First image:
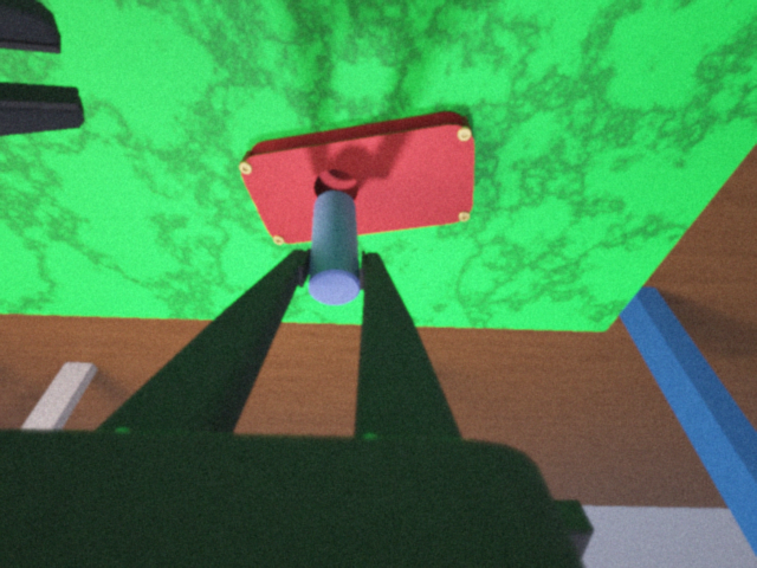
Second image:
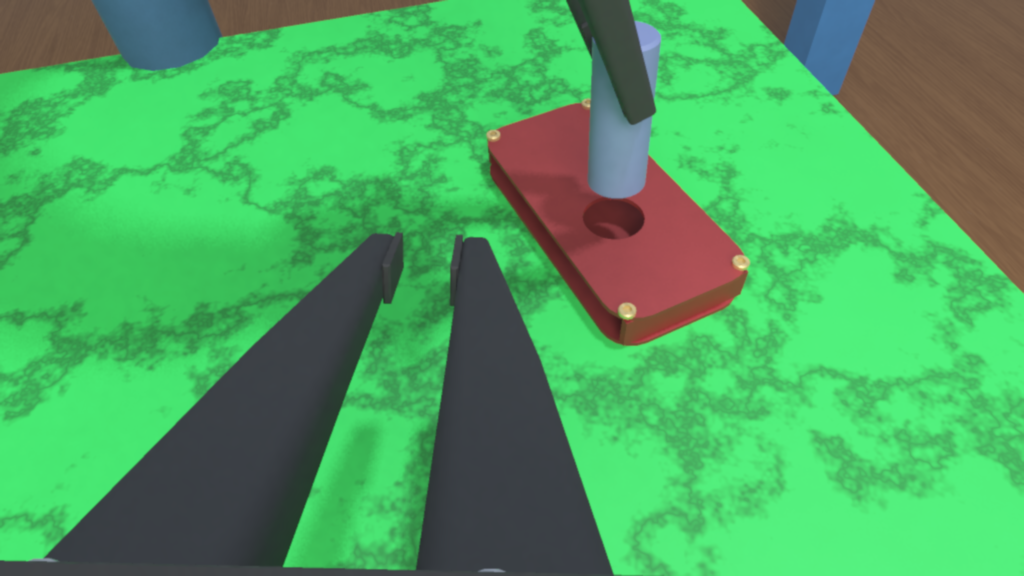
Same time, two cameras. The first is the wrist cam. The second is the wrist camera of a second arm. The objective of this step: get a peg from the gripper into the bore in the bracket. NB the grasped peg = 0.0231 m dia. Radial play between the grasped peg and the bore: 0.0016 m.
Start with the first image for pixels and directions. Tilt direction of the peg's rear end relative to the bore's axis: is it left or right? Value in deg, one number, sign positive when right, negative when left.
5
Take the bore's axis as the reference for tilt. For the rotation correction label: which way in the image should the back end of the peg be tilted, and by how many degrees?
Left, 5°
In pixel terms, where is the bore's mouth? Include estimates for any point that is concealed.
(336, 189)
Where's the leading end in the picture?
(335, 207)
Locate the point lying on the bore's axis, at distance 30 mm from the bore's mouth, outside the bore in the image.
(331, 220)
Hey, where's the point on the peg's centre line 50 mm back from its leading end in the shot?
(334, 270)
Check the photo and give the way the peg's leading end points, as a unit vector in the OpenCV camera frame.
[-0.08, -0.73, 0.68]
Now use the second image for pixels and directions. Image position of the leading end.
(616, 182)
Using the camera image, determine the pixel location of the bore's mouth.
(613, 217)
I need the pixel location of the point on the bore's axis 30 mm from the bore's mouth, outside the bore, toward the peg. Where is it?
(619, 162)
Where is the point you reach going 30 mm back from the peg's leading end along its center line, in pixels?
(620, 117)
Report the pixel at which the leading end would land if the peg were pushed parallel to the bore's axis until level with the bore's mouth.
(612, 215)
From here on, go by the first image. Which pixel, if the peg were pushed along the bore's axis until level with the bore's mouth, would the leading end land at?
(337, 189)
